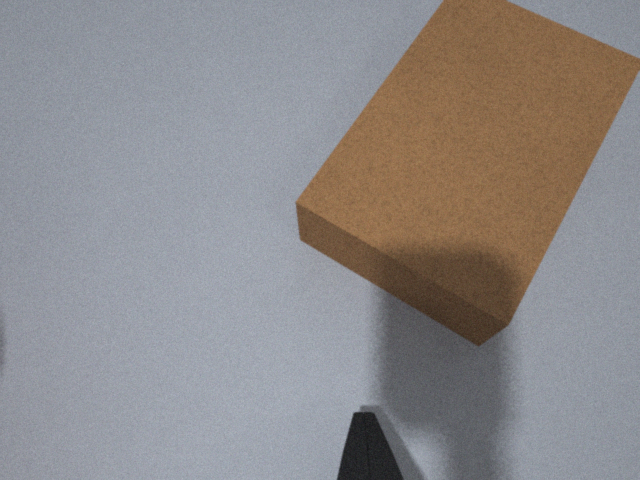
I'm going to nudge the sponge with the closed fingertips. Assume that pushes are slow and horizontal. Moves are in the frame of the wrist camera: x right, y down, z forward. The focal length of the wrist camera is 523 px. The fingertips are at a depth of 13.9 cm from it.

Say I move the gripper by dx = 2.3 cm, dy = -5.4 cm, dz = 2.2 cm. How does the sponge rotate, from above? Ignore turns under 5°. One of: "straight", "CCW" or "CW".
straight

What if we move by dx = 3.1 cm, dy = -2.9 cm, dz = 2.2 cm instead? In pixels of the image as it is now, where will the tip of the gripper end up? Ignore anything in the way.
[459, 304]

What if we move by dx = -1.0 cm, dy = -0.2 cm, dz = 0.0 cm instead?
[325, 417]
